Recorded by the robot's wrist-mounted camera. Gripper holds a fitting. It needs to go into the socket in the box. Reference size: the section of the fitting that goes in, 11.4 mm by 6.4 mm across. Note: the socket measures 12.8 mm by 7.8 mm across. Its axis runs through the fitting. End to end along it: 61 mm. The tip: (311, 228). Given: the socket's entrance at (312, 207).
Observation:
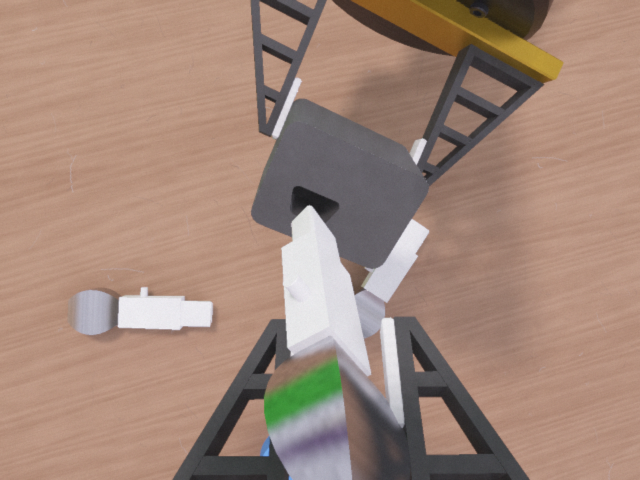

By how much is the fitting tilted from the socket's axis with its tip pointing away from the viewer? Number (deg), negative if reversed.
-4.7
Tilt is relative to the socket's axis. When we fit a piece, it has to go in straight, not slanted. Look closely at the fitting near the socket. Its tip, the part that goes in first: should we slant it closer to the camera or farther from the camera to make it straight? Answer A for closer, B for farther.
B
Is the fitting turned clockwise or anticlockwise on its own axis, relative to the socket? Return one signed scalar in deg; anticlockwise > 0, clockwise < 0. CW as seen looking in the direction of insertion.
-32.9
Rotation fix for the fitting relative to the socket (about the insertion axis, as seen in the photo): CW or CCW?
CCW
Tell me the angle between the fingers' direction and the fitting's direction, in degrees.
20.4
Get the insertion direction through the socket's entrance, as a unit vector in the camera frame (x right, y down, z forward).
[-0.01, -0.47, 0.88]
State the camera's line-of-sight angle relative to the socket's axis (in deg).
23.8
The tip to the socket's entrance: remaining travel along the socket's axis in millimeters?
12.3 mm
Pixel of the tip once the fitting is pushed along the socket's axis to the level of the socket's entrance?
(312, 206)
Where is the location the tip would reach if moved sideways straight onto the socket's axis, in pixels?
(311, 228)
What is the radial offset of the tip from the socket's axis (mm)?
0.1
